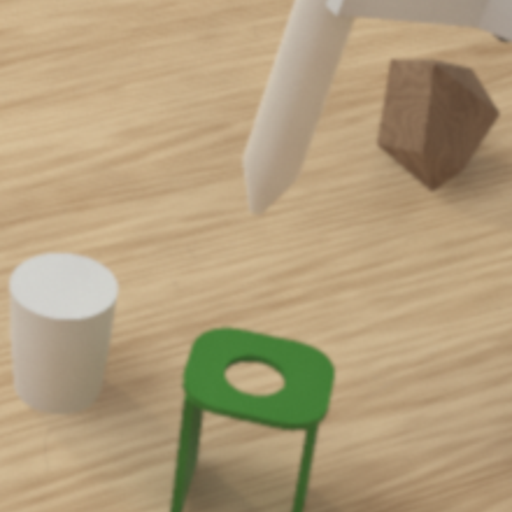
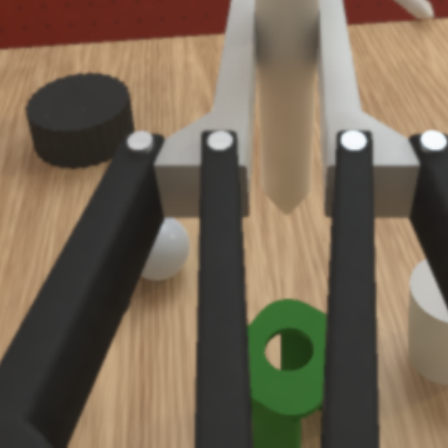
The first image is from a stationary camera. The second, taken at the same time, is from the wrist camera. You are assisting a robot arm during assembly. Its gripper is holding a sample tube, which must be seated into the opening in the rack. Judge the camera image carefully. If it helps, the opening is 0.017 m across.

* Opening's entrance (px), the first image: [255, 374]
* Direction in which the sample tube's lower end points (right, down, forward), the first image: [-0.19, 0.86, 0.47]
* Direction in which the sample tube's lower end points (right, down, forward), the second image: [0.00, 0.75, 0.67]
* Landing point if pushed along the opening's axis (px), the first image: [232, 380]
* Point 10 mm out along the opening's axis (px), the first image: [259, 347]
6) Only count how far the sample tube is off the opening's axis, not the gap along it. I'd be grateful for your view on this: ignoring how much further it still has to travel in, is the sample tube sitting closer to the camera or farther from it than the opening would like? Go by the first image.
closer
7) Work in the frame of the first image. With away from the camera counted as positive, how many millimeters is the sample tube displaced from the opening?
-4 mm
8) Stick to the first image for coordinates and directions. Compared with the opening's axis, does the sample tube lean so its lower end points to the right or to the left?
Left
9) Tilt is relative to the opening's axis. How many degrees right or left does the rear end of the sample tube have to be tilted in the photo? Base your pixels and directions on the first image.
9° left.
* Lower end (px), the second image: [286, 209]
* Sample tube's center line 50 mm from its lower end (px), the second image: [286, 98]
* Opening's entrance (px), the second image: [289, 348]
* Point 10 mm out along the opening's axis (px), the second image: [289, 329]
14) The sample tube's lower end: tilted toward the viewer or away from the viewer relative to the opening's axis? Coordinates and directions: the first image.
Toward
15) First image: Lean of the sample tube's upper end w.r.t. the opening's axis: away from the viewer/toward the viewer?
Away
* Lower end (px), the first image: [256, 211]
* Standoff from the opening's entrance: 58 mm
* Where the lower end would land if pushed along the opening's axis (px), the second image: [287, 331]
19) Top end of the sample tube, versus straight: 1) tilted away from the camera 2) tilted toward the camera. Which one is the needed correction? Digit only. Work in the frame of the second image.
1
